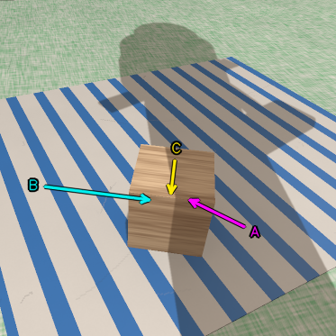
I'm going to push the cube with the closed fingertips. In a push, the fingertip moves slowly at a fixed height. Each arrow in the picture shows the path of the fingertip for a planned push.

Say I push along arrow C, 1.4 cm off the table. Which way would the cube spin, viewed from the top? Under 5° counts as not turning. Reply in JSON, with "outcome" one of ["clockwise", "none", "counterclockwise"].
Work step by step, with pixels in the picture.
The push goes from (174, 160) to (170, 192).
In the picture, it goes mostly down.
The center of mass is at (170, 199). Projected to the push's height, it's at (170, 204).
The push's line passes through the center of mass.
Pushing down, through the center of mass, slides it with almost no turn.
Answer: {"outcome": "none"}
